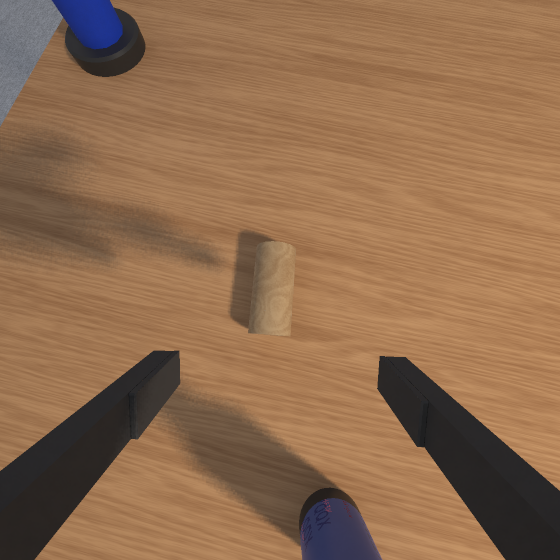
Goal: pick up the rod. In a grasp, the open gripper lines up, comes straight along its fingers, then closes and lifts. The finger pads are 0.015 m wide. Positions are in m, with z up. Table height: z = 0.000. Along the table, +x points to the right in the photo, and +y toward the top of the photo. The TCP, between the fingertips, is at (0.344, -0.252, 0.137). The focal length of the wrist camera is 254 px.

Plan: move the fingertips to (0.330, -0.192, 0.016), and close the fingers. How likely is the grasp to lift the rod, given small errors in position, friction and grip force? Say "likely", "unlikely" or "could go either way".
likely

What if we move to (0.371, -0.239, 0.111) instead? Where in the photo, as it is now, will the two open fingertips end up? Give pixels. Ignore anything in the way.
(250, 338) and (407, 342)

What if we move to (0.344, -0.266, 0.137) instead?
(177, 404) and (381, 409)

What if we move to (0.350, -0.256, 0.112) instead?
(208, 371) and (370, 375)

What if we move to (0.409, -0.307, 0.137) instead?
(334, 518) and (558, 524)

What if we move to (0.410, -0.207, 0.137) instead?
(327, 268) and (508, 272)

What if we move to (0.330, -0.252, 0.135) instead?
(149, 366) and (342, 371)
